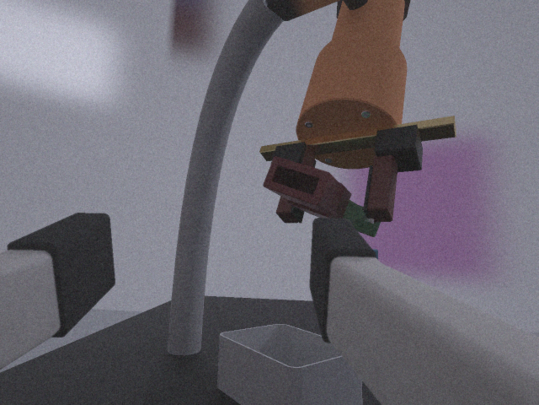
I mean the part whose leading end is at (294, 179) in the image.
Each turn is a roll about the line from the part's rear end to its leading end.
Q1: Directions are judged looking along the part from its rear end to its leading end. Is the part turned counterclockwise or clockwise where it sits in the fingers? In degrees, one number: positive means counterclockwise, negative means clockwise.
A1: 20
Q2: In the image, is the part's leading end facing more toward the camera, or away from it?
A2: toward
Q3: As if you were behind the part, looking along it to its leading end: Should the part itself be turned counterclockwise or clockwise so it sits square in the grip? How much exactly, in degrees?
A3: 20° clockwise
